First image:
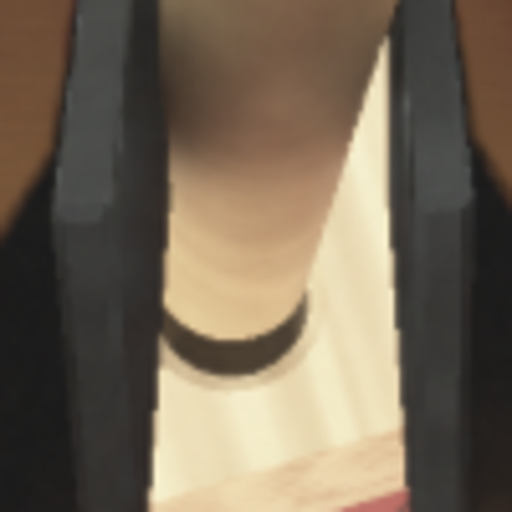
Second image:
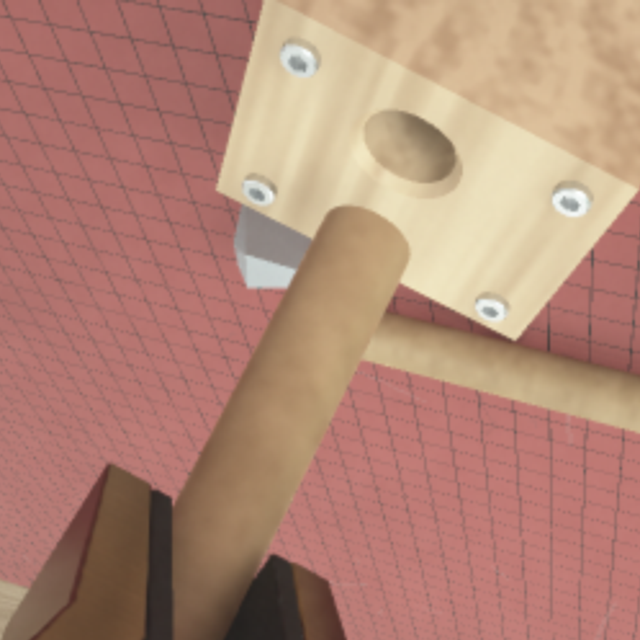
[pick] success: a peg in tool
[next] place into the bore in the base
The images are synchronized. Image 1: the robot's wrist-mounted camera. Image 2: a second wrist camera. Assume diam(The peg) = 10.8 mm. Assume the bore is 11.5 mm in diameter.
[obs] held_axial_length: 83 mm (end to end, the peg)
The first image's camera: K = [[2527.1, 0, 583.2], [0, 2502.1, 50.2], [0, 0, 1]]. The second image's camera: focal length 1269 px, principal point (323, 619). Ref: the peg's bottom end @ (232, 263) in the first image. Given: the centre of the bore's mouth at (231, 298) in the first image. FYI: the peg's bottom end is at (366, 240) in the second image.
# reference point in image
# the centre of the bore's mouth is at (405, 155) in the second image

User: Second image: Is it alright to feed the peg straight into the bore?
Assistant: Yes. It's lined up and straight, so push it straight in.
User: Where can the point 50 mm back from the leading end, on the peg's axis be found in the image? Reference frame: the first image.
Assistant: (266, 60)
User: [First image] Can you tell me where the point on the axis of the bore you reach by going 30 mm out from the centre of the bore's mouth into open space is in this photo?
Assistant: (230, 205)
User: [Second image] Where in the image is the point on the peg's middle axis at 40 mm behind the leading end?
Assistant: (214, 538)
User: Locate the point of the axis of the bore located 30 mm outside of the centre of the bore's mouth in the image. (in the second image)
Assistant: (308, 368)
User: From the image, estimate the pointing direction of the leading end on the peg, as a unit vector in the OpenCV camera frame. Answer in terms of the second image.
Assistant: [0.40, -0.86, 0.32]
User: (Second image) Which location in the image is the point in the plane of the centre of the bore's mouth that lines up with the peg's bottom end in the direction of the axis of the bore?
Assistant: (405, 155)
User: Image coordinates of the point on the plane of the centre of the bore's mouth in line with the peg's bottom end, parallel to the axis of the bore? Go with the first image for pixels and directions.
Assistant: (232, 298)
